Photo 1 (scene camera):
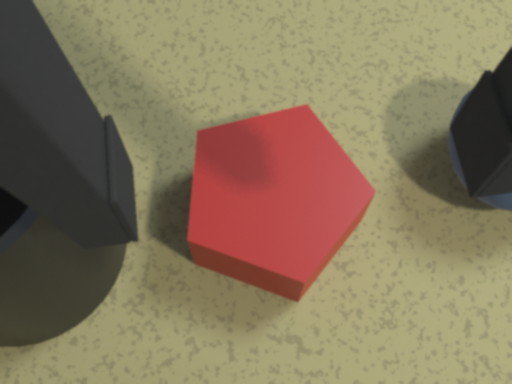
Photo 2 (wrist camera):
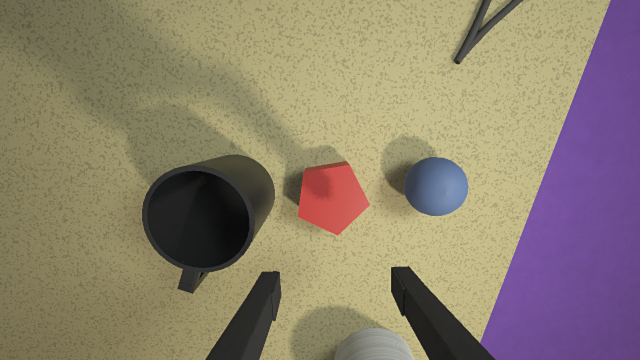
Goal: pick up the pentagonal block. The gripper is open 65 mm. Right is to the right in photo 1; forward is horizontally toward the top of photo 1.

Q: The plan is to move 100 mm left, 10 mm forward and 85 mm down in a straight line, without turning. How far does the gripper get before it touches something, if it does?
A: About 39 mm
